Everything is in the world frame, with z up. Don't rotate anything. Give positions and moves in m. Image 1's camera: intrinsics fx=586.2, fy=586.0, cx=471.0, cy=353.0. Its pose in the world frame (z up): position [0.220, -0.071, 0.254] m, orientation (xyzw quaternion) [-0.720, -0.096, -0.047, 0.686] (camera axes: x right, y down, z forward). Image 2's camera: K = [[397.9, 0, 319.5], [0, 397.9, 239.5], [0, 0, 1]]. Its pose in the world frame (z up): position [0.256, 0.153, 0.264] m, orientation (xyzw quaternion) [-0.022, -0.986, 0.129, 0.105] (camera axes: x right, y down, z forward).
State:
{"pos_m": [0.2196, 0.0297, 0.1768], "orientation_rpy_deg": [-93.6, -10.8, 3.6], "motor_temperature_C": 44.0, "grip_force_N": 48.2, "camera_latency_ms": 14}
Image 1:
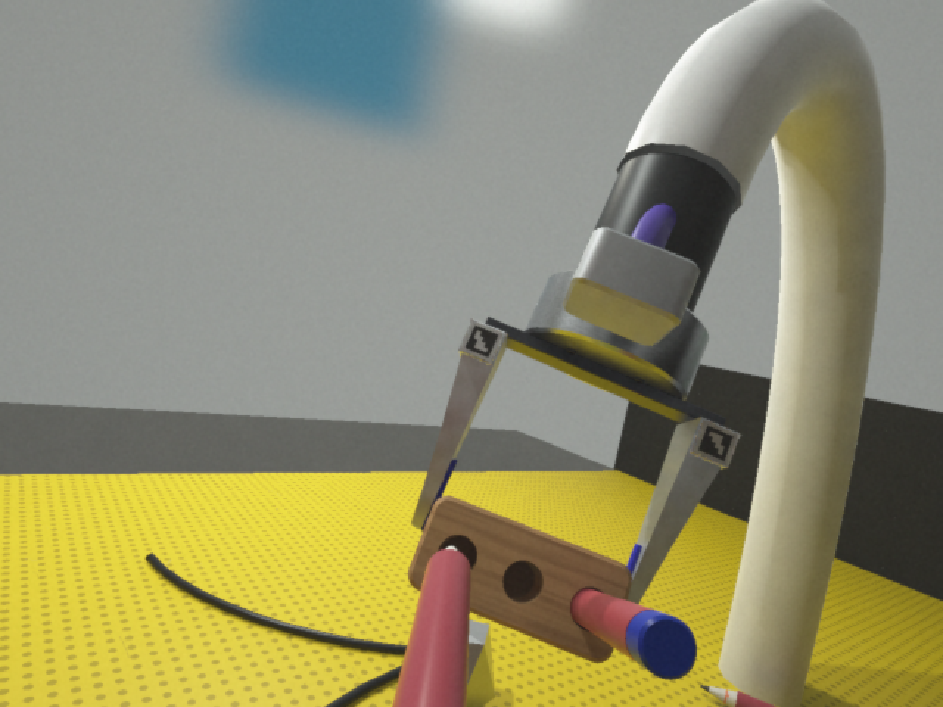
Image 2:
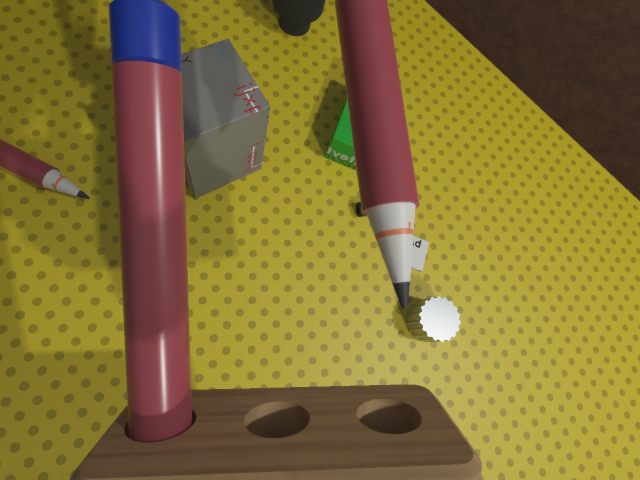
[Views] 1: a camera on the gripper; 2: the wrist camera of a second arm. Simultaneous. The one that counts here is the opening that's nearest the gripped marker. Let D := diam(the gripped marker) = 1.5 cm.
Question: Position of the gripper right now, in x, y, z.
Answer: [0.2196, 0.0297, 0.1768]
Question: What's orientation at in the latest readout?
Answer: [-93.6, -10.8, 3.6]
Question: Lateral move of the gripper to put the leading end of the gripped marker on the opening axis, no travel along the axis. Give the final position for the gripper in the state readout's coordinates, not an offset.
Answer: [0.2218, 0.0286, 0.1740]
